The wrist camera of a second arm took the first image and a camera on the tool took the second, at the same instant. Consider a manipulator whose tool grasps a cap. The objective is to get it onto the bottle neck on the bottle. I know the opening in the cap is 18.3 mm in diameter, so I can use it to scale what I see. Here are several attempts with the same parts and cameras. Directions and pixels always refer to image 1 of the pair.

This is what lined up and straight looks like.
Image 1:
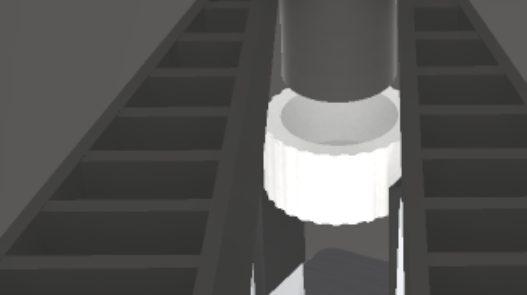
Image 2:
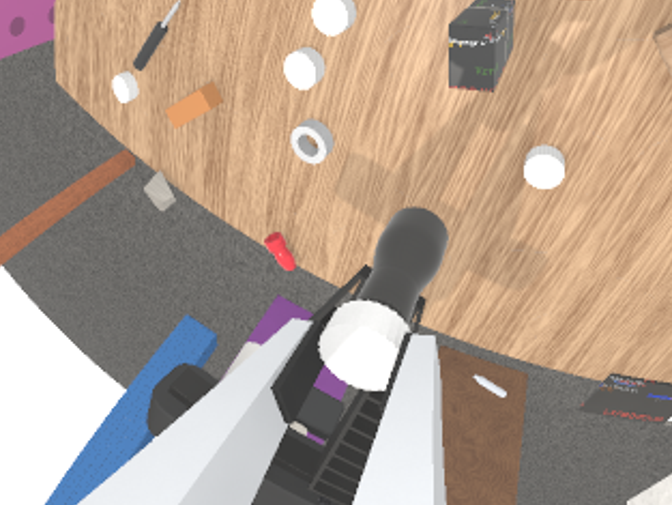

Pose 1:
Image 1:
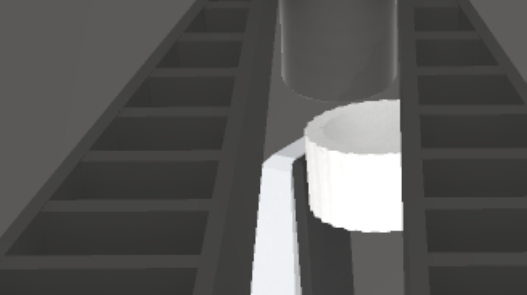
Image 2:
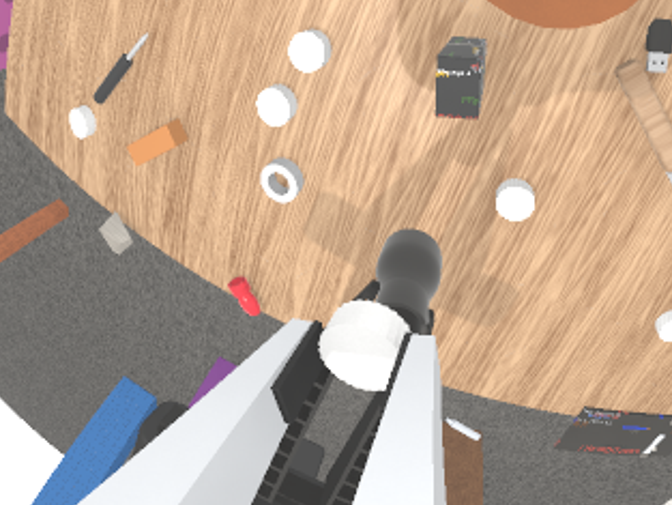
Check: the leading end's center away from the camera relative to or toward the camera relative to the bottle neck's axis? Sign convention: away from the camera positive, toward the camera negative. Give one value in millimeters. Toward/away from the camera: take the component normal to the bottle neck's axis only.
-2
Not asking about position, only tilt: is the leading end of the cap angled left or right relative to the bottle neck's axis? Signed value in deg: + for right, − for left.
-3
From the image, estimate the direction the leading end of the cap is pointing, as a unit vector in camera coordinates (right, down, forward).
[-0.06, -0.98, -0.18]

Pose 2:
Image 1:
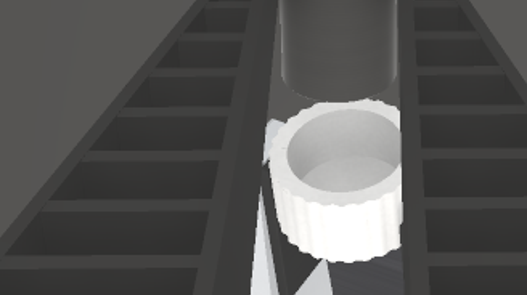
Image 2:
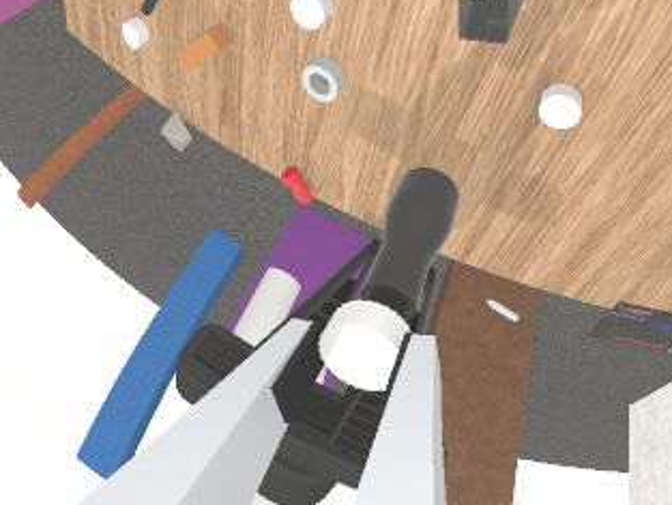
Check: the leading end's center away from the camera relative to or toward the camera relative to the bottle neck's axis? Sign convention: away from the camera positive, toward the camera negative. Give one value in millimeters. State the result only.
-3
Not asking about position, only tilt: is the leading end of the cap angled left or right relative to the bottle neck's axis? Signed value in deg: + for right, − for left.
-5
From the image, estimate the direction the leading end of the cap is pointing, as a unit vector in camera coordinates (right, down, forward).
[-0.07, -0.84, -0.54]
